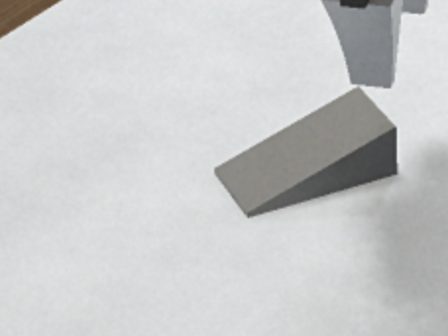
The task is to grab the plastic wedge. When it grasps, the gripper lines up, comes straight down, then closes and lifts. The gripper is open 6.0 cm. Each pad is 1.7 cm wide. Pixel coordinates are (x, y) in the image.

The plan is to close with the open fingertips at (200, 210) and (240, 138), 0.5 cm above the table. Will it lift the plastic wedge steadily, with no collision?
No.
